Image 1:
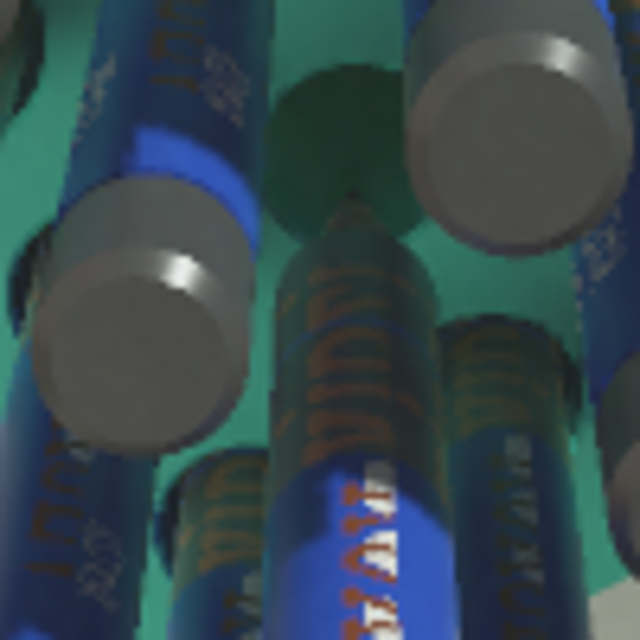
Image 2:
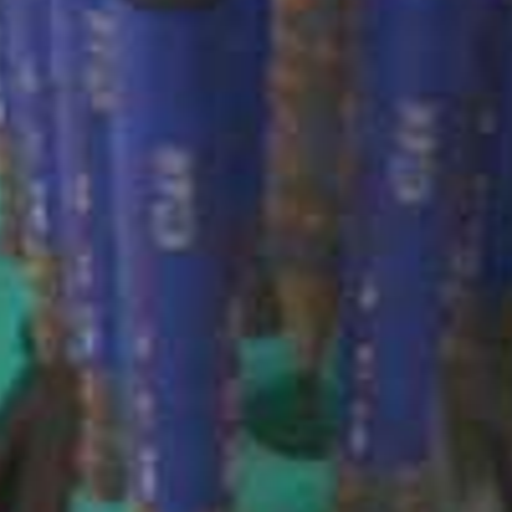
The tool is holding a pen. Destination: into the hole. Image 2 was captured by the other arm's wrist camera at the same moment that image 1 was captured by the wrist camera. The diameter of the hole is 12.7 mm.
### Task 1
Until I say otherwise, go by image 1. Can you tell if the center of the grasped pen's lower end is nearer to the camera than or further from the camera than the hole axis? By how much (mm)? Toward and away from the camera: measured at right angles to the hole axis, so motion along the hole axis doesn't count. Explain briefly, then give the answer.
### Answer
Image 1: leading end at (354, 196), hole at (354, 160)
Image 2: leading end at (306, 399), hole at (307, 415)
Let g be the gap along the axis, d the offset away from image 1's camera, and s the offset to the right in image 1
s ≈ 0.0 mm
In image 1 it looks 2.3 mm out along the axis: 0.31 g + 0.95 d = 2.3
In image 2 it looks 1.7 mm out along the axis: 0.71 g - 0.7 d - 0.1 s = 1.7
Solving: g = 3.6 mm, d = 1.2 mm
Answer: 1.2 mm further
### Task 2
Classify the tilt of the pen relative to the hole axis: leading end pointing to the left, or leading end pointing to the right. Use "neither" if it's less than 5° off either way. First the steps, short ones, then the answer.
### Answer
Leading end at (354, 196)
50 mm back along its center line: (358, 498)
If it were straight, that would be at (351, 498)
The difference has a component of 6.4 px to the right
At about 18.24 px/mm, that's 6.4 / 18.24 = 0.4 mm
Its back end leans asin(0.4 / 50) = 0° that way
Answer: neither
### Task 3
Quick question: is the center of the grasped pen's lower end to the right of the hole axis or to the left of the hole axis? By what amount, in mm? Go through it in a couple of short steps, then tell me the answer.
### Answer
Leading end at (354, 196), hole at (354, 160)
Gap along the axis ≈ 3.6 mm
Pushed straight in, it lands at (354, 178)
Its miss has a component of 0.2 px to the right
Scale that way ≈ 14.9 px/mm
Offset = 0.2 / 14.9 = 0.0 mm
Answer: 0.0 mm
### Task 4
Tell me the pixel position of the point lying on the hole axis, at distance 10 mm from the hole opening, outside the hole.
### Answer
(353, 210)
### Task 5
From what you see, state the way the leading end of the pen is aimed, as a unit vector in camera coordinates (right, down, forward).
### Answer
[-0.01, -0.56, 0.83]
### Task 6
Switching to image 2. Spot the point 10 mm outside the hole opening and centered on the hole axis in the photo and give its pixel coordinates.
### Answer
(310, 346)
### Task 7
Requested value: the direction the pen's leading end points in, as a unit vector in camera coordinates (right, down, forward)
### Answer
[-0.03, 0.69, 0.72]
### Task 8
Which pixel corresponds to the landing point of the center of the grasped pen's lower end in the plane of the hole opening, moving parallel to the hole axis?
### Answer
(305, 423)
